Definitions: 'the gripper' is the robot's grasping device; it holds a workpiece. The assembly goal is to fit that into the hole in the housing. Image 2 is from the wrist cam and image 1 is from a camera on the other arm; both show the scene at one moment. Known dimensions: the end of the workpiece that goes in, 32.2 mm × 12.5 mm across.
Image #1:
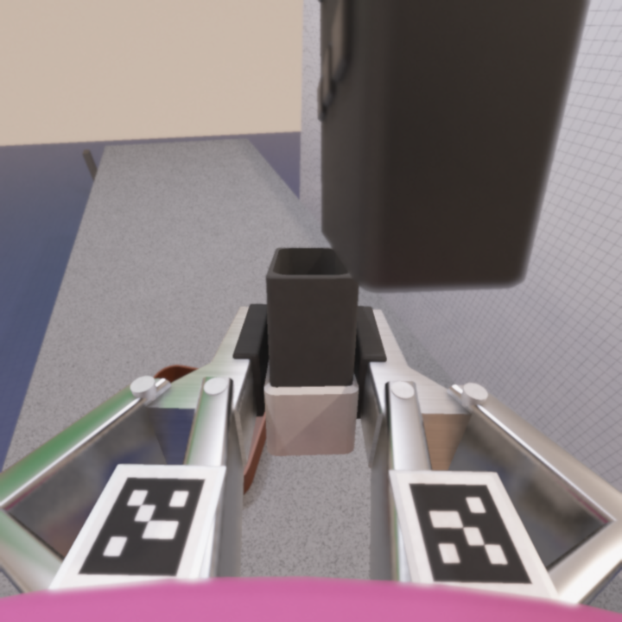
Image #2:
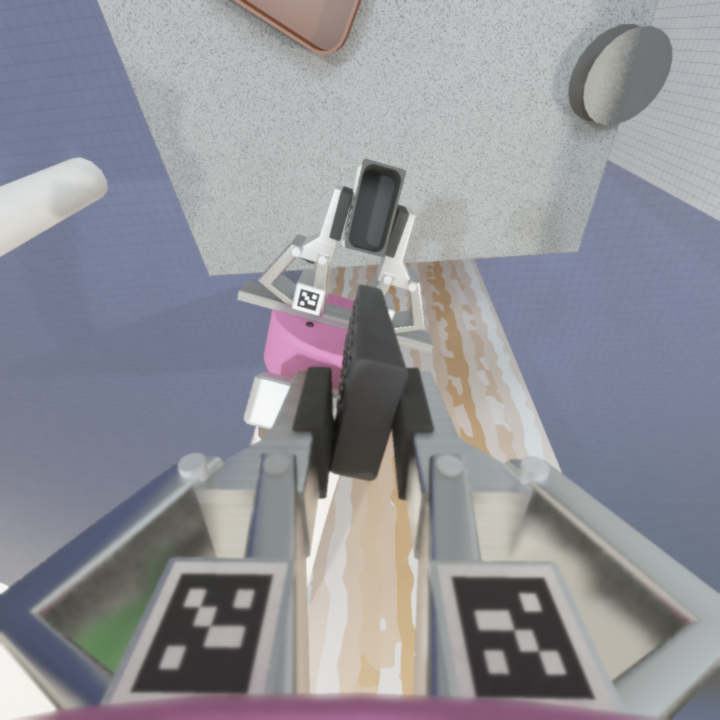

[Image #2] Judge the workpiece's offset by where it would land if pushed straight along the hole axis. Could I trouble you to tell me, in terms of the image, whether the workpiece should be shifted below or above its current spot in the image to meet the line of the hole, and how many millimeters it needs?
Above, 50.5 mm

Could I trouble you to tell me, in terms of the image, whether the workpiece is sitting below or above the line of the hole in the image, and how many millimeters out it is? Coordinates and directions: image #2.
Below, 50.5 mm

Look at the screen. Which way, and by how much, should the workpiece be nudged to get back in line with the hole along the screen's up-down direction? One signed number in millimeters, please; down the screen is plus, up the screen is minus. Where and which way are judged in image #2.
-50.5 mm

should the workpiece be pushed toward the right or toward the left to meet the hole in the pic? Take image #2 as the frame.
toward the right

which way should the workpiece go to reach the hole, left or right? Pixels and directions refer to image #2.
right

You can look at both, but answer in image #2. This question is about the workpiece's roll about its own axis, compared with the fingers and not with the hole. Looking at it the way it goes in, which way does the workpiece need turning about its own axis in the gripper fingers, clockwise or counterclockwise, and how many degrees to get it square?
13° counterclockwise

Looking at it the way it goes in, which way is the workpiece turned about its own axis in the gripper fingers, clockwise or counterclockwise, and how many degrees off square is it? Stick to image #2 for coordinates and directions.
13° clockwise

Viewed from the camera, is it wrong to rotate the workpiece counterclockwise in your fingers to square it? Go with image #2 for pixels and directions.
No

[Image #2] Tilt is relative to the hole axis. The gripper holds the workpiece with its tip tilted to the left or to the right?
The tip is tilted to the right.

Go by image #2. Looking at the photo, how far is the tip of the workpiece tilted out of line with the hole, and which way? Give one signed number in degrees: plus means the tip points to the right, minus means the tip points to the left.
2°
